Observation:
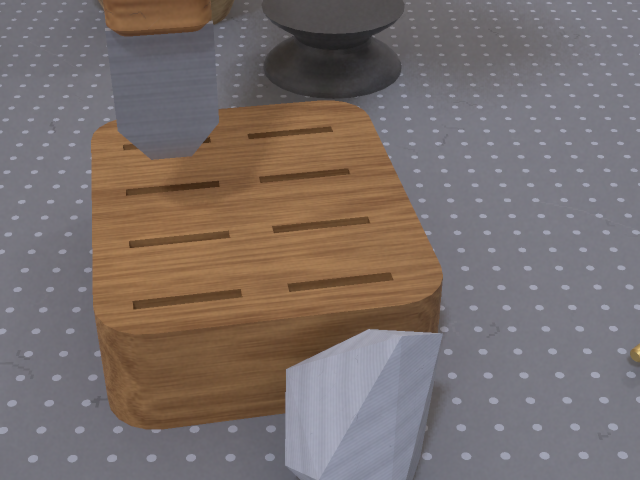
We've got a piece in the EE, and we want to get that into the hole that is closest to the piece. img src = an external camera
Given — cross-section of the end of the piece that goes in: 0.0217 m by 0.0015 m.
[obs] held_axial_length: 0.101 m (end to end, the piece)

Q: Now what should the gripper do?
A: It's lined up and straight, so push it straight in.
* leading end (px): (171, 157)
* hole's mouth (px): (179, 239)
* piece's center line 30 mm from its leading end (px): (159, 29)
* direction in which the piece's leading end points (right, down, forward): [0.00, 0.82, 0.57]
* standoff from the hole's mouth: 21.7 mm
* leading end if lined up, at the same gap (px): (172, 158)
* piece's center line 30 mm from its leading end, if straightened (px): (159, 29)
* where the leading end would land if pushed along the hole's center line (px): (179, 238)
